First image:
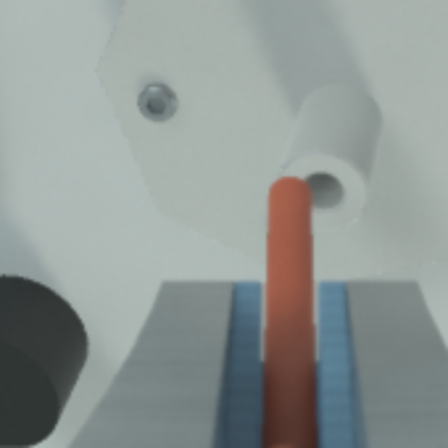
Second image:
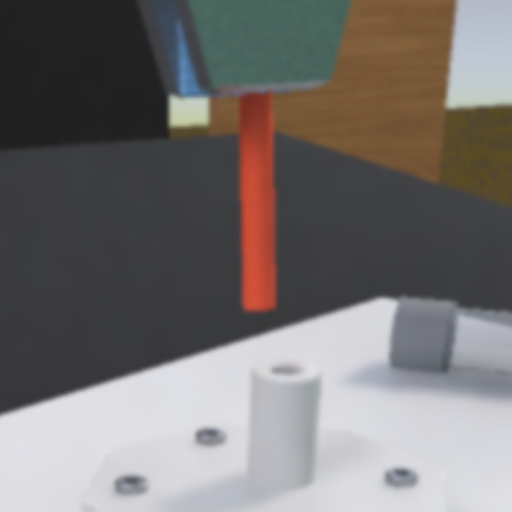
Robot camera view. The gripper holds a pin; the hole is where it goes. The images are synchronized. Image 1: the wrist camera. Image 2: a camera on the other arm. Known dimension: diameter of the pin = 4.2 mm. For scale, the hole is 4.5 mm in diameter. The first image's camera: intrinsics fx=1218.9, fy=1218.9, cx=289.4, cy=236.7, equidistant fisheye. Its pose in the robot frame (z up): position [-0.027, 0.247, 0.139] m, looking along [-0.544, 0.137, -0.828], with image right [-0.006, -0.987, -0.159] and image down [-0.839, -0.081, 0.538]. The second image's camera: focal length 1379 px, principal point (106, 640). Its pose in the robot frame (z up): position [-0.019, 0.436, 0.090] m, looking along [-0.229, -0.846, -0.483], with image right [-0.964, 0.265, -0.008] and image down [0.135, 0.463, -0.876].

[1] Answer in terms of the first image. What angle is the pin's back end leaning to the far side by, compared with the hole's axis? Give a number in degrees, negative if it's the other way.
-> -3
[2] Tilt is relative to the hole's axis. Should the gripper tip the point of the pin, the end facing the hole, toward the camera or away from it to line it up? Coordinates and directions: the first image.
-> Toward the camera
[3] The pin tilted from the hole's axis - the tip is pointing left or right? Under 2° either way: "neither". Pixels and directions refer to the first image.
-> Left
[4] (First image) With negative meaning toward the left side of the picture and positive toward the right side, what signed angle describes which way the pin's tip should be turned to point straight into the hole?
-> +9°
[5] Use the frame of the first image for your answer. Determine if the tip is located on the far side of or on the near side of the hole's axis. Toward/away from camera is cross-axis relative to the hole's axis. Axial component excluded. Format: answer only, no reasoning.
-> Near side
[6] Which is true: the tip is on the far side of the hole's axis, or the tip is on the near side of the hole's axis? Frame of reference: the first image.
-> Near side
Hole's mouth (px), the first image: (322, 192)
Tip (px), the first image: (289, 194)
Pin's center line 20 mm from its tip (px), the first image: (289, 317)
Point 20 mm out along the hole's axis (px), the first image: (292, 303)
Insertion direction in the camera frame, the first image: [0.16, -0.54, 0.83]
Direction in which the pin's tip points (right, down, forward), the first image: [0.00, -0.54, 0.84]
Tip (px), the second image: (259, 308)
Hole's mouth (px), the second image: (286, 369)
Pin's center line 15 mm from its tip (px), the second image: (257, 191)
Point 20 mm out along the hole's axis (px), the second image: (295, 223)
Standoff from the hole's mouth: 9.6 mm
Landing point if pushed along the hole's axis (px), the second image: (256, 376)
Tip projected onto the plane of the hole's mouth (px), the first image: (304, 147)
